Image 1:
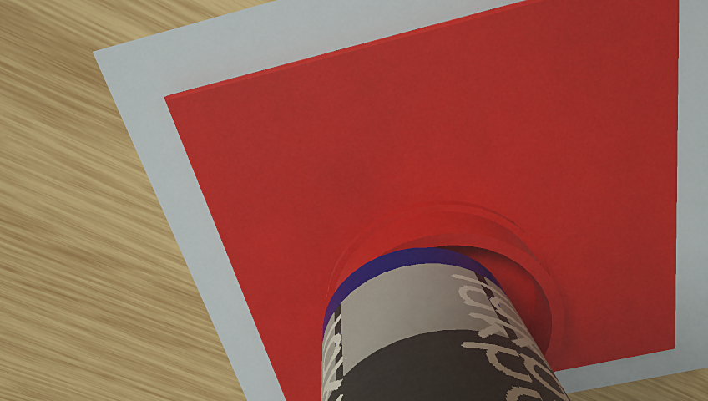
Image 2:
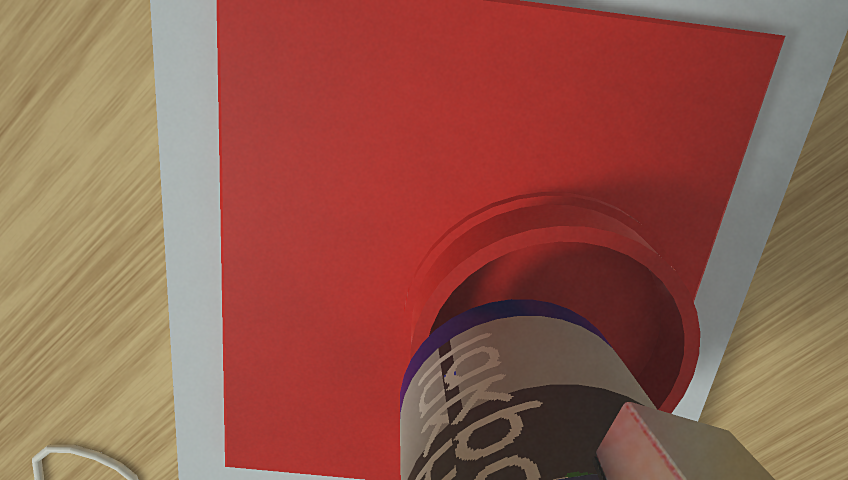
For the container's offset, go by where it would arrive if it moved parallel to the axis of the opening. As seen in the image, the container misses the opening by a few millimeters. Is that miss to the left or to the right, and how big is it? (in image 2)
To the left, 11.3 mm
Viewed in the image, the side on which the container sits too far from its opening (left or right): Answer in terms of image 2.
Left
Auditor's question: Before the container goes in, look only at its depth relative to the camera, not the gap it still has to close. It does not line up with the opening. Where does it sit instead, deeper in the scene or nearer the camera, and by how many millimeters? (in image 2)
Deeper in the scene, 3.0 mm
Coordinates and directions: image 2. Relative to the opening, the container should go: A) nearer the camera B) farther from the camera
A
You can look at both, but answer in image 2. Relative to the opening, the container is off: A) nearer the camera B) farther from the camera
B
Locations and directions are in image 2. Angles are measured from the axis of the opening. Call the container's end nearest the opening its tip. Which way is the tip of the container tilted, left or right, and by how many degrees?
Left, 4 degrees
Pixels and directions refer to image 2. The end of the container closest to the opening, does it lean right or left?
It leans left.
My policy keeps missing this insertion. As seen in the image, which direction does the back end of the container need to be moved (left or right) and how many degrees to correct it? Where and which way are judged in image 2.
Left, 4 degrees
